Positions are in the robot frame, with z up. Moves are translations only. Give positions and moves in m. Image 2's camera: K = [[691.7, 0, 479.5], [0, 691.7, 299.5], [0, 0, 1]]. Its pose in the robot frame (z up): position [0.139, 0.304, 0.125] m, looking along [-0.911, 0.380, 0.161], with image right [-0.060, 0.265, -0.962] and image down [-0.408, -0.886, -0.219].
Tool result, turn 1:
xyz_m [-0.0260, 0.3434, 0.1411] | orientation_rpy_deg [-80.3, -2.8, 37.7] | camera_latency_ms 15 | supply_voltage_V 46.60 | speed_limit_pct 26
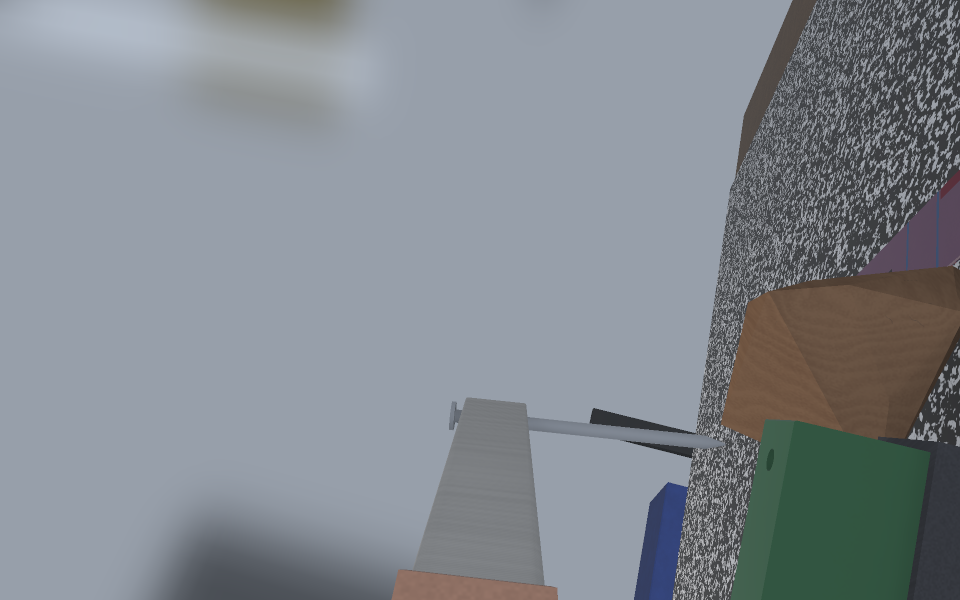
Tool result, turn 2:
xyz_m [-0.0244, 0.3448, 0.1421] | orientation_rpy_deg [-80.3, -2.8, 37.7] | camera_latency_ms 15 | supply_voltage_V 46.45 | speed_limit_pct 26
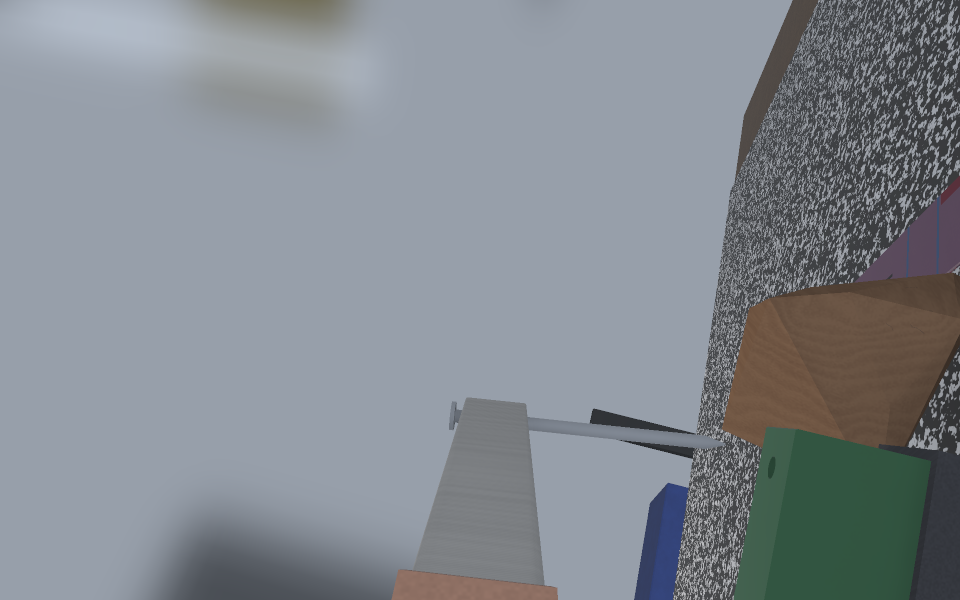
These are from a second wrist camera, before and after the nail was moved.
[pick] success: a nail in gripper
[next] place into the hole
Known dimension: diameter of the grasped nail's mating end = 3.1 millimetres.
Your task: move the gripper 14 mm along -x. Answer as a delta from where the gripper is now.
[-0.0140, 0.0000, 0.0000]
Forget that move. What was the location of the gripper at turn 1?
[-0.0260, 0.3434, 0.1411]
